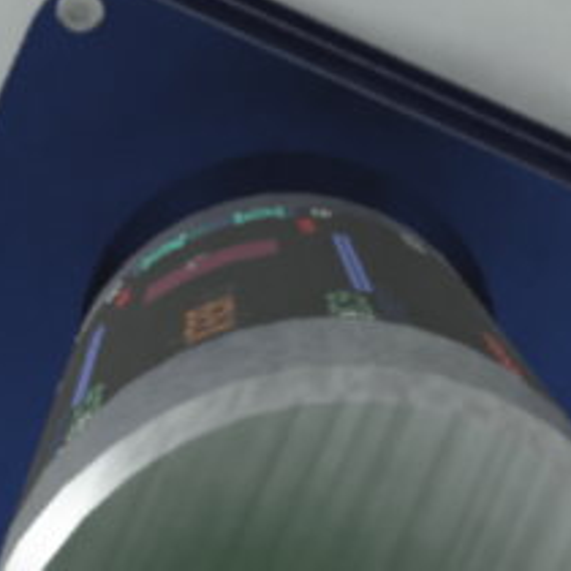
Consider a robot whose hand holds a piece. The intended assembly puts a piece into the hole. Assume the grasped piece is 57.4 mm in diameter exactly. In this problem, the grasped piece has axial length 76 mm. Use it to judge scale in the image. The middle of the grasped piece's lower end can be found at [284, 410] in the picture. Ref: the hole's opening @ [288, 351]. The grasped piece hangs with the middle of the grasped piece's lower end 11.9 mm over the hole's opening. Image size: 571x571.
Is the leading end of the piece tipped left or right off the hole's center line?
Left

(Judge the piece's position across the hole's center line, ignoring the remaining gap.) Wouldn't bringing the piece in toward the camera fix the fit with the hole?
Yes

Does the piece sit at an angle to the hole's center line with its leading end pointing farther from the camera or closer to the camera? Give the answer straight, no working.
Farther
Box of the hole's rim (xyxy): [77, 151, 497, 540]
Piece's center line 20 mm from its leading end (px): [294, 470]
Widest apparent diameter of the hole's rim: 420 px
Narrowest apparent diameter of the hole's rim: 387 px
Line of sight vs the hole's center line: 28°
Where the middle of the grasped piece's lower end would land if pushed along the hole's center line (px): [288, 364]
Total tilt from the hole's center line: 13°
